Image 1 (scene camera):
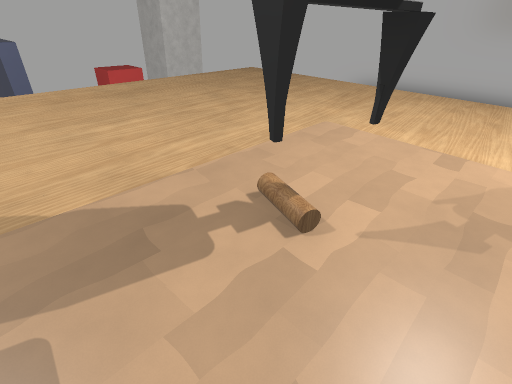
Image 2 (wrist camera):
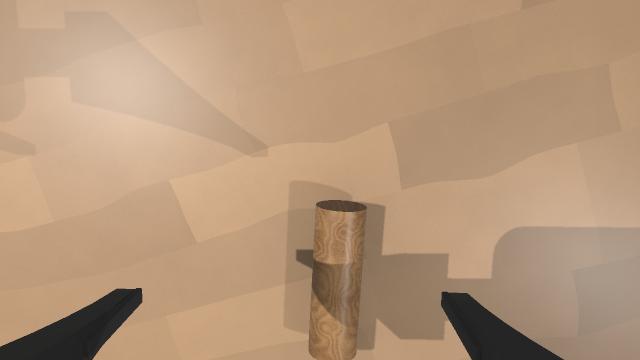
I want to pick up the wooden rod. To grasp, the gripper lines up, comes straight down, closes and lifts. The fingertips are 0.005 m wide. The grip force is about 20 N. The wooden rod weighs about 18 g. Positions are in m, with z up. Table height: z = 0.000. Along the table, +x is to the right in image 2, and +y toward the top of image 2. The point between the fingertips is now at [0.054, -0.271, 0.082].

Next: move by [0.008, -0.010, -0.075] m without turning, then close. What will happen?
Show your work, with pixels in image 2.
Open fingertips: [225, 247] and [417, 249]
Their height above the table: 0.007 m
Way in: clear.
The fingers overlap it by 0.016 m from their tips.
Width at the pads: 0.023 m
Once gripped, the pads press on it head-on.
Weight: about 18 g
Center of mass: [336, 279], 0.014 m horizontally from the middle of where it's gripped
The pads can hold that.
Answer: It's held firmly, and lifts cleanly.

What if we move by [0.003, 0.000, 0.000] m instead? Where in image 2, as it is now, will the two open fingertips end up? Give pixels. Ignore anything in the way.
[154, 294] and [452, 298]

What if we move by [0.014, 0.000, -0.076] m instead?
[236, 227] and [429, 229]

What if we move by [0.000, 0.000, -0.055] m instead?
[194, 240] and [408, 242]

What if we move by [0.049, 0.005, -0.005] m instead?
[303, 272] and [595, 276]

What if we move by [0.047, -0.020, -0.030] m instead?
[300, 311] and [543, 314]

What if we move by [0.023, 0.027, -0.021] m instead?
[227, 193] and [496, 196]
